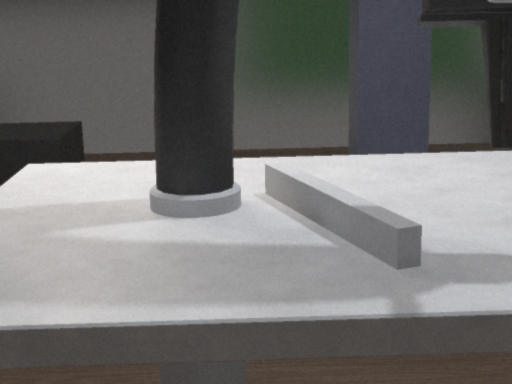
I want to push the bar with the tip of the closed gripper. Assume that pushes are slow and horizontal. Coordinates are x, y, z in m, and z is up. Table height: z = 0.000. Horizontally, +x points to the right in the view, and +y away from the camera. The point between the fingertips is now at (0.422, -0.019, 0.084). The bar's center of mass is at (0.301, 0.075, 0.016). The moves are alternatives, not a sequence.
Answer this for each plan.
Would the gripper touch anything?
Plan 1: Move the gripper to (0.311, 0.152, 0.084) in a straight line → No
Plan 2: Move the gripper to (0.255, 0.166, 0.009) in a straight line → Yes
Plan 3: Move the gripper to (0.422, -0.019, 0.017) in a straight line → No
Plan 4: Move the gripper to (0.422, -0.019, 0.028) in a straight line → No
